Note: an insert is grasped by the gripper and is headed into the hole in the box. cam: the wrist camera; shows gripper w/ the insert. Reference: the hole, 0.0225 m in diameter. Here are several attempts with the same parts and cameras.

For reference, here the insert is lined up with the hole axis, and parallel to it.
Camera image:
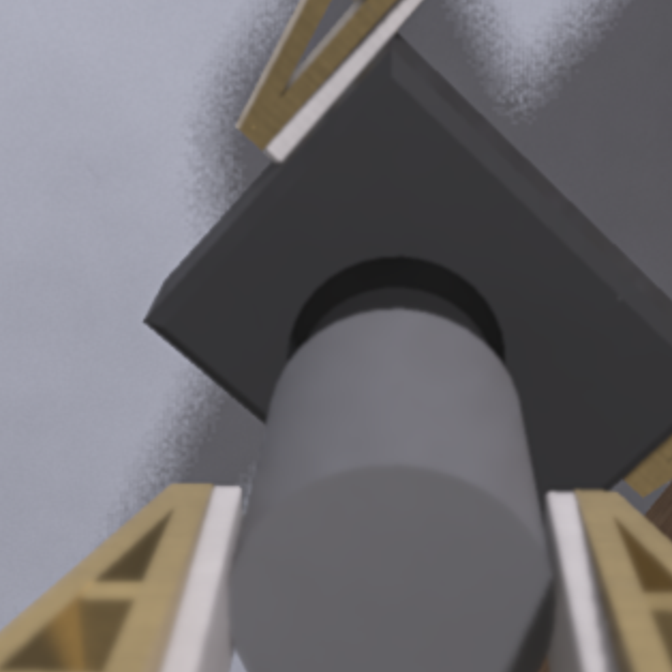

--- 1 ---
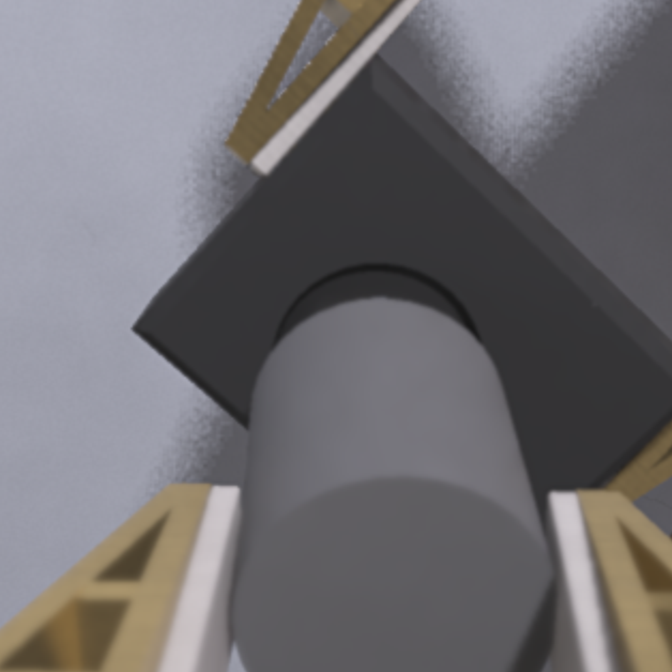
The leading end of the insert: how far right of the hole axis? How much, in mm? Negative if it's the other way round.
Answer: 0

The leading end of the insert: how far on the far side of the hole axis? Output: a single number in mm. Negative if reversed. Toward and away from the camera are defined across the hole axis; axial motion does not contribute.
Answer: -3

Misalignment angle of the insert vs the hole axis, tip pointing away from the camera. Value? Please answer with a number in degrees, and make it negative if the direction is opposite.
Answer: -7

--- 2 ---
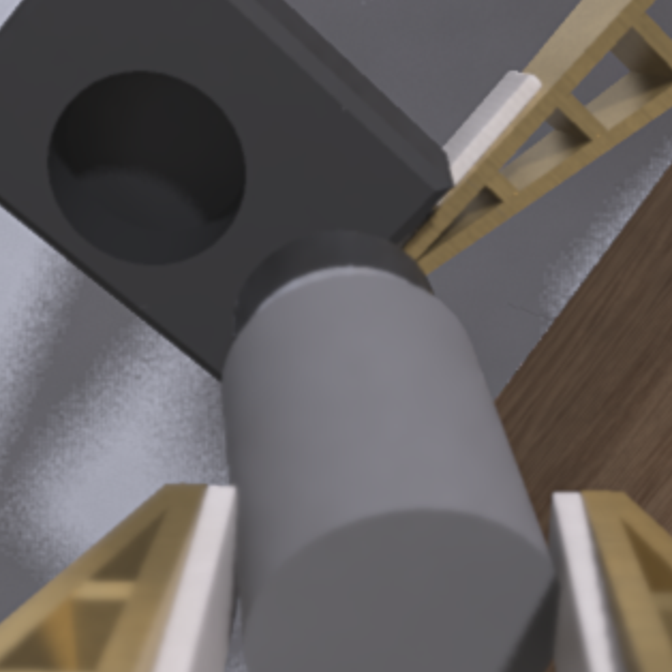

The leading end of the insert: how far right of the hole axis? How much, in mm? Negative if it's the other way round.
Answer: 22

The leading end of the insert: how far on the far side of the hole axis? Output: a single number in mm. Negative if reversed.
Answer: 1

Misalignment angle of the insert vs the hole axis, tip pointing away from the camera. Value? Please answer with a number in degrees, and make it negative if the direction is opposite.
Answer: -7
